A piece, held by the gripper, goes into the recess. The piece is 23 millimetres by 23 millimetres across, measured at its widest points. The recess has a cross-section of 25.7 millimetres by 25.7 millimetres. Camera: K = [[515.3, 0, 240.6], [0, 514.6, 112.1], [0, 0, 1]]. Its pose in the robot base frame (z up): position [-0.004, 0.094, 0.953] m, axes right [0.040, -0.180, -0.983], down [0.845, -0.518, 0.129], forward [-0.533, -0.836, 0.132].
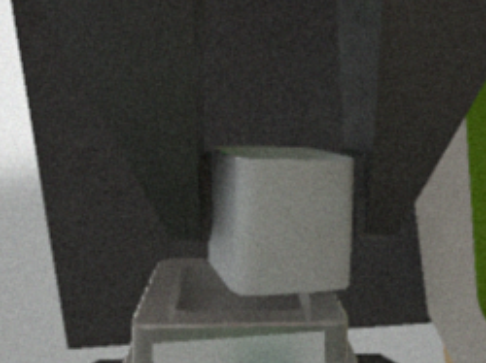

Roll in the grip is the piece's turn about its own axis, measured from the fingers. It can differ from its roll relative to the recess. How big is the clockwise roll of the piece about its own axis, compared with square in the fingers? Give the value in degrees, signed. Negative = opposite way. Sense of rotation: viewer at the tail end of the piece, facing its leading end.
-16

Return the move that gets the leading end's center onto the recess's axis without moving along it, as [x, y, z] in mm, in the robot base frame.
[-0.5, 0.9, 7.1]

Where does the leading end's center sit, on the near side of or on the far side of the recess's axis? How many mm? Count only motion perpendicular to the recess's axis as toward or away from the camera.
0 mm

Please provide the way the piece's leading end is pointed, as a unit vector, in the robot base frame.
[0.83, -0.53, 0.17]

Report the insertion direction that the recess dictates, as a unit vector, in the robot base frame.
[0.83, -0.54, 0.12]

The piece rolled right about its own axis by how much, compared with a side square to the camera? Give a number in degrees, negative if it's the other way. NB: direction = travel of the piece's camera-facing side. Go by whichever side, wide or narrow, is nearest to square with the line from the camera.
22

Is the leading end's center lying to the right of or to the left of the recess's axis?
right

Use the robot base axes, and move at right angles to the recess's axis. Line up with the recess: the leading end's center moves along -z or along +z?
+z

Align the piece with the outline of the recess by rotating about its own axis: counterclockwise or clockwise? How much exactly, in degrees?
16° clockwise

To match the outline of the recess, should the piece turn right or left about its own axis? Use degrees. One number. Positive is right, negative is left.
-16

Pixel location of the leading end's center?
(275, 271)

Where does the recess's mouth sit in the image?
(238, 284)

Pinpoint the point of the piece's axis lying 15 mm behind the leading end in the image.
(278, 195)

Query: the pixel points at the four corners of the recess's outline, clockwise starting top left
(180, 264), (295, 262), (314, 309), (165, 312)

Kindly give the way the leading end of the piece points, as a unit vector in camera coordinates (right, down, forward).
[-0.04, 1.00, 0.02]

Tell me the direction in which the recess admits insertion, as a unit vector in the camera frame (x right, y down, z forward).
[0.01, 1.00, 0.02]

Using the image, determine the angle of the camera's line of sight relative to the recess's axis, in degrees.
70

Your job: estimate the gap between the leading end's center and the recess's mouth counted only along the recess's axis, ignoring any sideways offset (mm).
3

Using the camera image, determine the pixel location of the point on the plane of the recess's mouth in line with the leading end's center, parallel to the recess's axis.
(275, 284)

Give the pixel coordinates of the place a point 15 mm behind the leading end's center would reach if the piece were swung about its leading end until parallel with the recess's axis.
(274, 195)

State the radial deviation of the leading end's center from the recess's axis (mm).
7

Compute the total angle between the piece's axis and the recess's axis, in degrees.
3
